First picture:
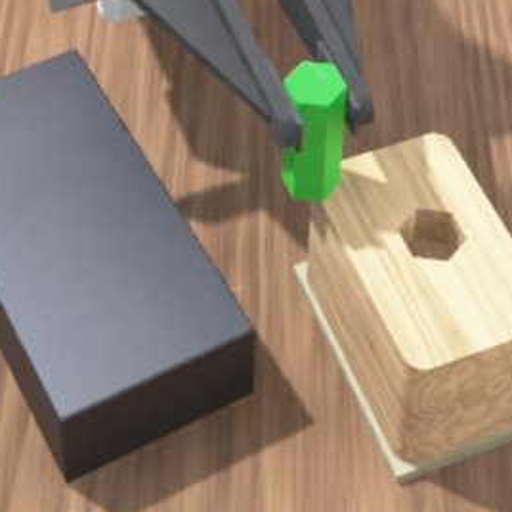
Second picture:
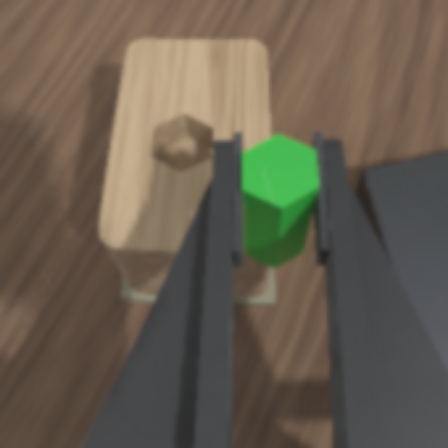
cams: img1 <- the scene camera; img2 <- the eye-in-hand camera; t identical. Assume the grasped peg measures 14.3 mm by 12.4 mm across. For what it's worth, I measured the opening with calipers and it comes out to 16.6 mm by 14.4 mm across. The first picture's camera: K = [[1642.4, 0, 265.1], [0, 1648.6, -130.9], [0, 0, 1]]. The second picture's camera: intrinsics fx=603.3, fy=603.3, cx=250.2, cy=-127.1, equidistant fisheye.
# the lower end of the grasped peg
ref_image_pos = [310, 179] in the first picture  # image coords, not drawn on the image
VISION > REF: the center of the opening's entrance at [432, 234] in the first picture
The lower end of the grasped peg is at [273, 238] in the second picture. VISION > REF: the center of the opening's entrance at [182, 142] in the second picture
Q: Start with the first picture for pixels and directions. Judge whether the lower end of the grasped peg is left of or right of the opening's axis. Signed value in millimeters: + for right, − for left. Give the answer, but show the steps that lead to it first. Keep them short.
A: Tip at [310, 179], opening at [432, 234]
Gap along the axis ≈ 0.5 mm
Pushed straight in, it lands at [310, 181]
Its miss has a component of 126.0 px left
Scale that way ≈ 4.17 px/mm
Offset = 126.0 / 4.17 = 30.2 mm
So: -30.2
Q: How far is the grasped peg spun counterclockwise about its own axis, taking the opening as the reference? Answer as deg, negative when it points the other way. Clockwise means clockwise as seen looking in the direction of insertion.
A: +1
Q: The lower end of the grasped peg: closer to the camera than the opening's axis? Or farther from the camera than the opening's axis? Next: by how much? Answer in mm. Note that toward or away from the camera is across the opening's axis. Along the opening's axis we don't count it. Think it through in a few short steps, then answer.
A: The first picture: tip at [310, 179], opening at [432, 234]
The second picture: tip at [273, 238], opening at [182, 142]
Let g be the gap along the axis, d the offset away from the first picture's camera, and s the offset to the right in the first picture
s ≈ -30.2 mm
In the first picture it looks 8.2 mm out along the axis: 0.61 g + 0.79 d + 0.05 s = 8.2
In the second picture it looks -24.8 mm out along the axis: 0.5 g - 0.65 d + 0.57 s = -24.8
Solving: g = 0.4 mm, d = 12.0 mm
So: 12.0 mm farther
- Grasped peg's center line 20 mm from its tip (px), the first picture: [313, 125]
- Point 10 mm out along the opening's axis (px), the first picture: [435, 207]
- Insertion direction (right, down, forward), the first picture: [-0.02, 0.76, 0.65]
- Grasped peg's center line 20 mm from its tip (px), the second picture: [276, 203]
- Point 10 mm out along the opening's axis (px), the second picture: [178, 120]
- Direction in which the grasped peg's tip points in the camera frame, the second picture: [0.00, 0.82, 0.58]
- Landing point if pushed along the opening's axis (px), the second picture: [273, 239]
